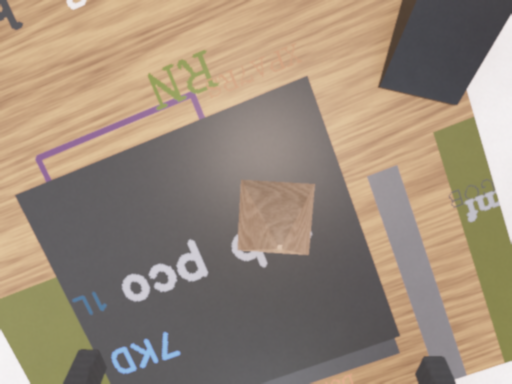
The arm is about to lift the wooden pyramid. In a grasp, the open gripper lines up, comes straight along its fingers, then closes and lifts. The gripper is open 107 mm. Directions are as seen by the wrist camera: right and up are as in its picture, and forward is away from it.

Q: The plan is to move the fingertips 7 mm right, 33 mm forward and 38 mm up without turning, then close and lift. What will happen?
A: It's held firmly, and lifts cleanly.

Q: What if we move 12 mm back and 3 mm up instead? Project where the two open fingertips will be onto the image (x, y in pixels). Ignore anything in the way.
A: (87, 367) and (435, 375)

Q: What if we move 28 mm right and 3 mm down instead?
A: (185, 368) and (500, 374)

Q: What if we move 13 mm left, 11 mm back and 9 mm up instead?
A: (46, 346) and (392, 353)
